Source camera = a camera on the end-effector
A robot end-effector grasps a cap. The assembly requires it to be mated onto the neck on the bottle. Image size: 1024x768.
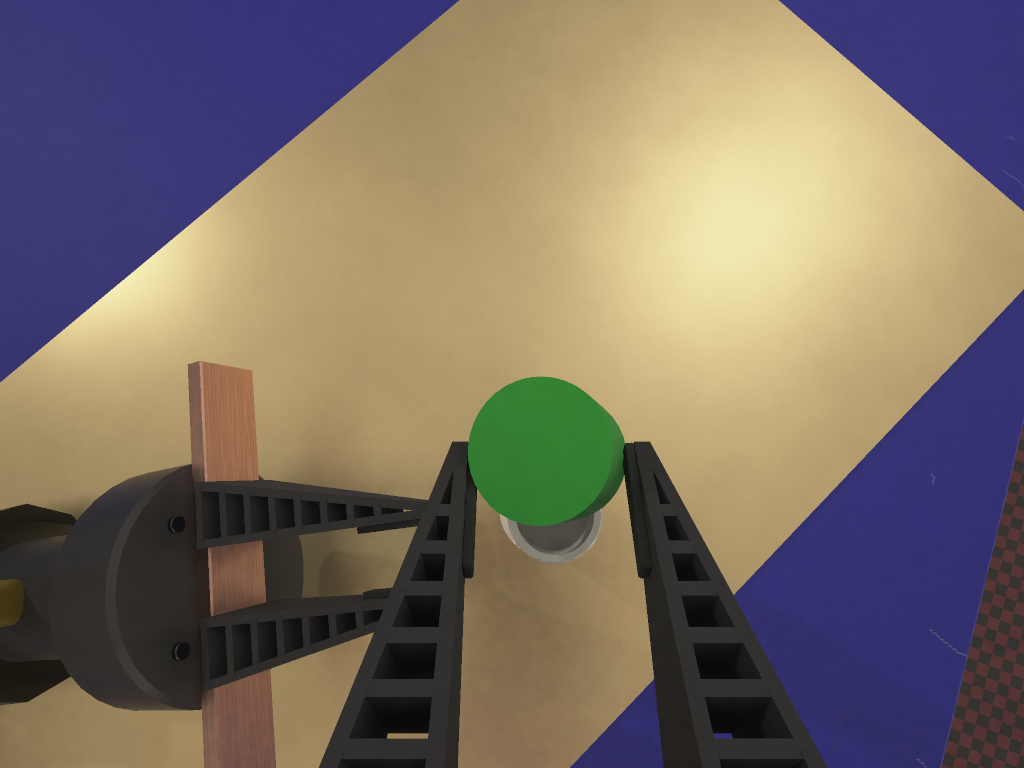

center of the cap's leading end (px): (563, 456)
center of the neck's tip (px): (554, 514)
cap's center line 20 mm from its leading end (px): (540, 450)
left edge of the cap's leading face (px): (503, 457)
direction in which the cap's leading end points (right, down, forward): [0.28, 0.16, 0.95]

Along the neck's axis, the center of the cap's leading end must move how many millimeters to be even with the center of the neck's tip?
Unclear from nearly end-on: roughly 1 to 16 mm. A side view would settle it.
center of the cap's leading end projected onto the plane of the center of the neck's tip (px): (561, 458)
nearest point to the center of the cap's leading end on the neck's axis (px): (556, 515)
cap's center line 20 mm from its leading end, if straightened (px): (572, 450)

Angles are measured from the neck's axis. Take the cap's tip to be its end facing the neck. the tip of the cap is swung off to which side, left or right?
right

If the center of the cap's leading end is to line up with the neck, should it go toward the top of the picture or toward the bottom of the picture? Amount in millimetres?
down, 12.3 mm

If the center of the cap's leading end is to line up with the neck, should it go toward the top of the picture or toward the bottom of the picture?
down
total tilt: 16 deg
